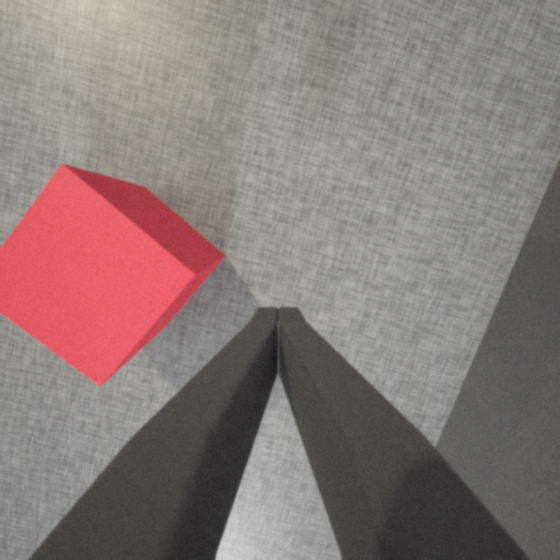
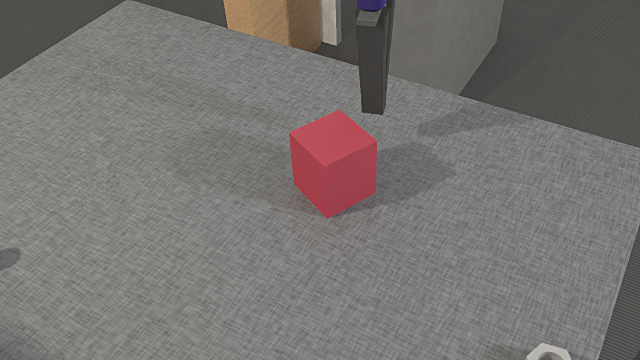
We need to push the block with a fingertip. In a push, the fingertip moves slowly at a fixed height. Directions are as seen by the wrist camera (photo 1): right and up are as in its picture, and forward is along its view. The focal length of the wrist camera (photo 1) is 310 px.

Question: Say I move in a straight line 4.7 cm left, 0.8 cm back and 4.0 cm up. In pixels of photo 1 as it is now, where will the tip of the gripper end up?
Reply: [166, 240]

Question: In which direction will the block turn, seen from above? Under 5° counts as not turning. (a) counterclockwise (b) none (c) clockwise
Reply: a

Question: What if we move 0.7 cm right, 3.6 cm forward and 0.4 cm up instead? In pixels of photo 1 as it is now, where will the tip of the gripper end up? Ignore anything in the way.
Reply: [290, 314]

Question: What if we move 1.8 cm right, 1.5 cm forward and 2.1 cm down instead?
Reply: [314, 367]

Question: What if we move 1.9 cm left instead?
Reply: [235, 331]

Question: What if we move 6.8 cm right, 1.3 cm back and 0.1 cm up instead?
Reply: [442, 334]

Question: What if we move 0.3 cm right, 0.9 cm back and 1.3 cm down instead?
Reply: [285, 365]

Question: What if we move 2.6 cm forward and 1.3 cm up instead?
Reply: [278, 298]
